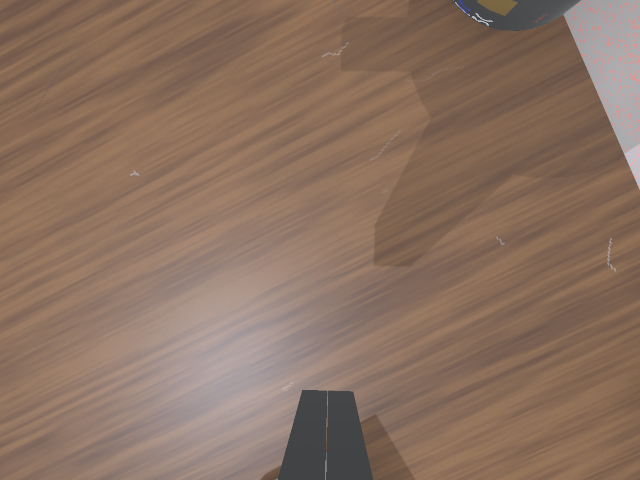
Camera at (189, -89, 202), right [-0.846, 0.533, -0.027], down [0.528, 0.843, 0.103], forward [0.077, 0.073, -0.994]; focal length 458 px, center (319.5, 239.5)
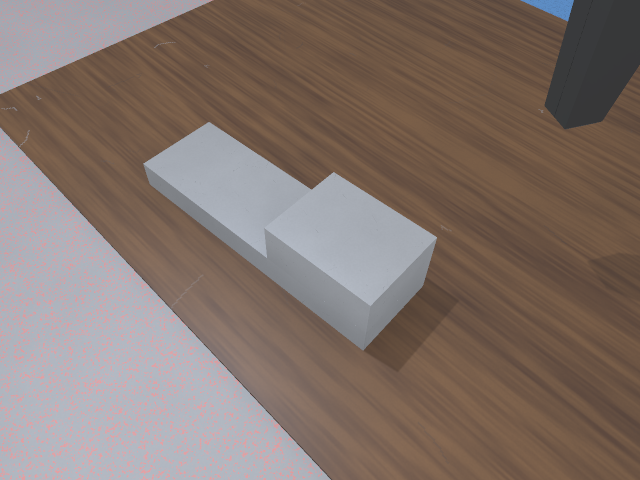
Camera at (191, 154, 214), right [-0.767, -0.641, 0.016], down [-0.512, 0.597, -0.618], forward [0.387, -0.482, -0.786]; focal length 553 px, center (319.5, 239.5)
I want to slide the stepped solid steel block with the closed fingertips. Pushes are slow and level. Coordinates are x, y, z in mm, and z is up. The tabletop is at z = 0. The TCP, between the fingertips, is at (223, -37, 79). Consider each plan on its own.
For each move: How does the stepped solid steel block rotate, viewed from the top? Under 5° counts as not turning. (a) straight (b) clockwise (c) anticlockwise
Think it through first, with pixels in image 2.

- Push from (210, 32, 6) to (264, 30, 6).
Center of mass: (299, 230)
Path: (466, 350) to (364, 278)
Looking along the push, its line passes 4 mm right of the center of mass.
That leaves almost no lever to turn it.
Answer: a

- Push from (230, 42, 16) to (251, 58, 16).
Center of mass: (299, 230)
Path: (414, 329) to (349, 325)
Looking along the push, its line passes 49 mm left of the center of mass.
Pushing on the left turns it clockwise.
Answer: b

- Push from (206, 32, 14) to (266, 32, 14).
Center of mass: (299, 230)
Path: (478, 348) to (359, 269)
The line of the push goes through the center of mass.
That leaves almost no lever to turn it.
Answer: a

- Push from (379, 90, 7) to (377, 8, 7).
Center of mass: (299, 230)
Path: (99, 226) to (226, 141)
Looking along the push, its line passes 77 mm left of the center of mass.
Pushing on the left turns it clockwise.
Answer: b

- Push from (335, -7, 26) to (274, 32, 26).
Center of mass: (299, 230)
Path: (300, 134) to (346, 242)
Looking along the push, its line passes 15 mm left of the center of mass.
Pushing on the left turns it clockwise.
Answer: b

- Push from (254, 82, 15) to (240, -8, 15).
Center of mass: (299, 230)
Path: (306, 363) to (457, 243)
Looking along the push, its line passes 53 mm right of the center of mass.
Pushing on the right turns it counterclockwise.
Answer: c

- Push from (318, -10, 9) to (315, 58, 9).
Center of mass: (299, 230)
Path: (328, 170) to (240, 253)
Looking along the push, its line passes 16 mm right of the center of mass.
Pushing on the right turns it counterclockwise.
Answer: c

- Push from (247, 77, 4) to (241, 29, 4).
Center of mass: (299, 230)
Path: (327, 375) to (406, 307)
Looking along the push, its line passes 58 mm right of the center of mass.
Pushing on the right turns it counterclockwise.
Answer: c
